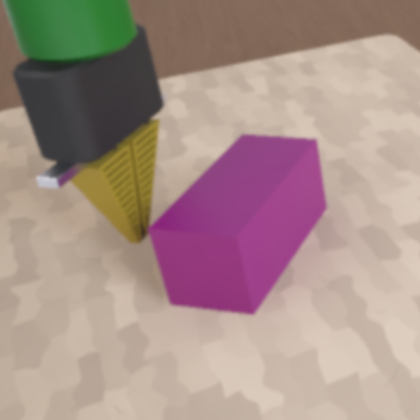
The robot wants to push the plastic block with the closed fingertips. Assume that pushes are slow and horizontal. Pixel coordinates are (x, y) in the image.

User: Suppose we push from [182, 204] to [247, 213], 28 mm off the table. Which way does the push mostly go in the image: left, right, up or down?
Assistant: right

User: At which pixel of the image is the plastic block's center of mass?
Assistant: [247, 217]

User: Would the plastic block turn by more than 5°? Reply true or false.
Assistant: false
